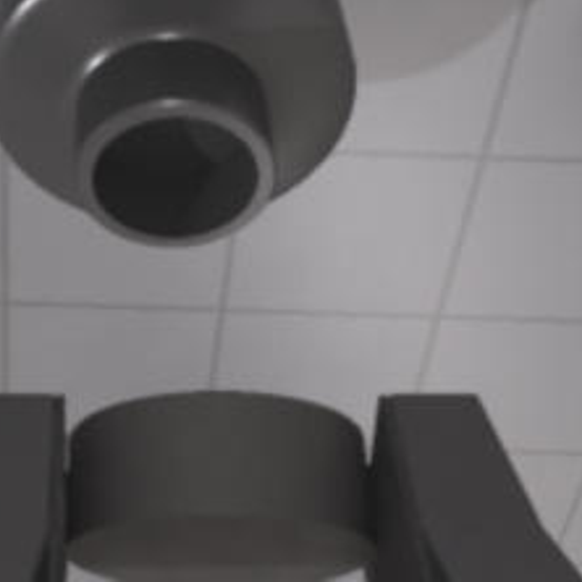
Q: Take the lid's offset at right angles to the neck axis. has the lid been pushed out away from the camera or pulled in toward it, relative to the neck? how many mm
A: pulled in toward the camera, 4 mm
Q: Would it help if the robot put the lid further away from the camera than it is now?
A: Yes
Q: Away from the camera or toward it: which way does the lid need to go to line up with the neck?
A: away
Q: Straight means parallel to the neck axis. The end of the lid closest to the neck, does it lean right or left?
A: It leans right.
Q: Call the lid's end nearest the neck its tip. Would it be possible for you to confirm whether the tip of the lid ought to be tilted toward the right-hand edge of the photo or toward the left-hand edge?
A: It ought to be tilted toward the left-hand edge.
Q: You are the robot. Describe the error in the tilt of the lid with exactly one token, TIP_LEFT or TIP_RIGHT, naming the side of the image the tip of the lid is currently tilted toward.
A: TIP_RIGHT
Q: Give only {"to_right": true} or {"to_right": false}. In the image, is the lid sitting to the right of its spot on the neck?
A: {"to_right": true}
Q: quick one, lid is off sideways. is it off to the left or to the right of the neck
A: to the right
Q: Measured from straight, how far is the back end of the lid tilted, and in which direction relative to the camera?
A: 18°, away from the camera
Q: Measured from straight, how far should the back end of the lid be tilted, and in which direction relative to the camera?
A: 18°, toward the camera
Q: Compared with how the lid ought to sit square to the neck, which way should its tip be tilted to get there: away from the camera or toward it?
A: Away from the camera
